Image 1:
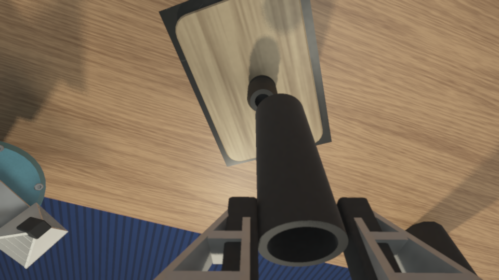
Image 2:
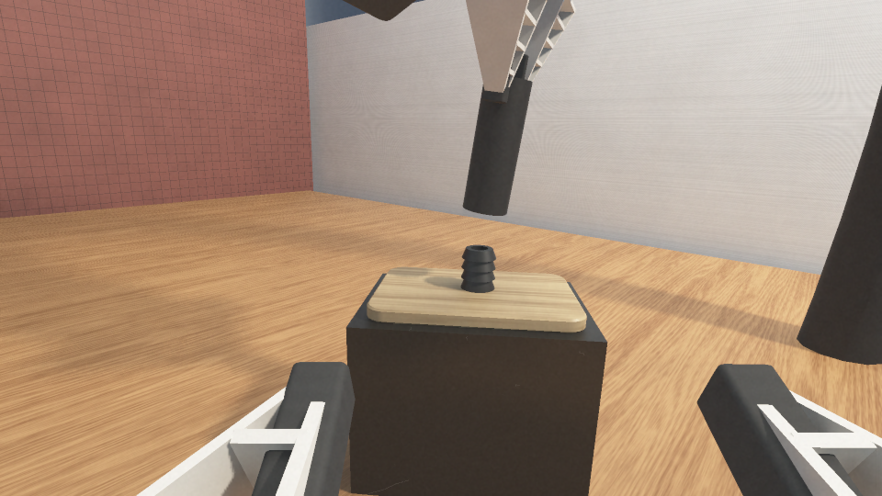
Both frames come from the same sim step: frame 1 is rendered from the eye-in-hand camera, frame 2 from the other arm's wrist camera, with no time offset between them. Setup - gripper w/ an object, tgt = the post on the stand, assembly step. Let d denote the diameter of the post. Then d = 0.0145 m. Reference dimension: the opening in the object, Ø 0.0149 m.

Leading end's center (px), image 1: (279, 115)
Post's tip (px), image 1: (262, 101)
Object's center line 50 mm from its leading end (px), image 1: (300, 235)
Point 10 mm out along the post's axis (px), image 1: (263, 110)
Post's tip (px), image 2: (479, 248)
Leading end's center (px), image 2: (484, 210)
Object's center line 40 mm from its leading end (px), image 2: (502, 112)
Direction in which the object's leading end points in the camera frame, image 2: [-0.15, 0.95, 0.28]
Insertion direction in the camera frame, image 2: [-0.02, 0.97, 0.25]
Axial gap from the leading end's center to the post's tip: 15.0 mm
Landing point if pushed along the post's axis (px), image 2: (482, 244)
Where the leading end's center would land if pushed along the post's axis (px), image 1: (276, 101)

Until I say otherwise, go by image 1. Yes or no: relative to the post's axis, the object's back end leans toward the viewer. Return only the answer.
No

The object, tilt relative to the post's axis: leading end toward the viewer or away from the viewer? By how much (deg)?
Toward, 7.5°

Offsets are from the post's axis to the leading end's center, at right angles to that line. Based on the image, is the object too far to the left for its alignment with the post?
No
